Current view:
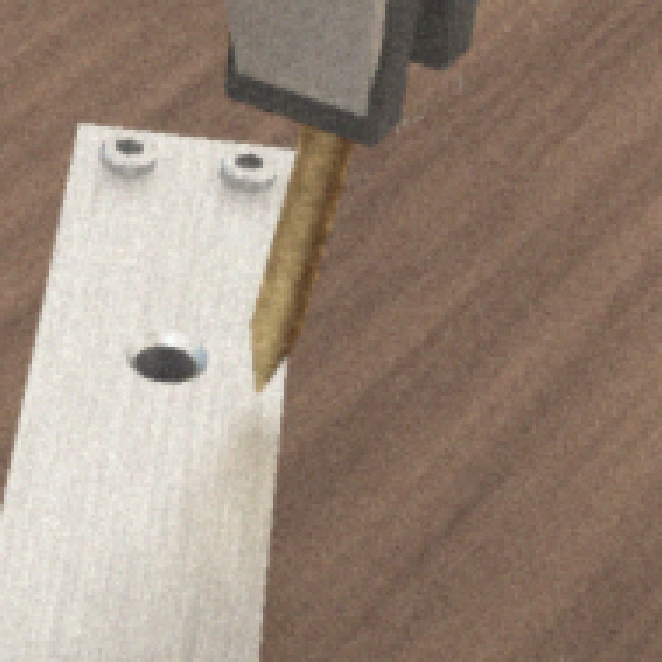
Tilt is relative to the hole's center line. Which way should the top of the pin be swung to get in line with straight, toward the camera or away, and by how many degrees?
Toward the camera, 2°

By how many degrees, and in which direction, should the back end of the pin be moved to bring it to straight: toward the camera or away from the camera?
2°, toward the camera

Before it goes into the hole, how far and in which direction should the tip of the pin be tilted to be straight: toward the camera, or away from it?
2° away from the camera

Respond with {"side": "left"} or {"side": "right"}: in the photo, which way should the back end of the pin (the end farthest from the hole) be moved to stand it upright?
{"side": "left"}

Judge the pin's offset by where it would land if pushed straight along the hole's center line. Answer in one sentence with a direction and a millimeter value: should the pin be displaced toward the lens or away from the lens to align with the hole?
It should be displaced 4.4 mm away from the lens.

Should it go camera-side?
No.

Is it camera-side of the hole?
Yes.

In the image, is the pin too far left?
No
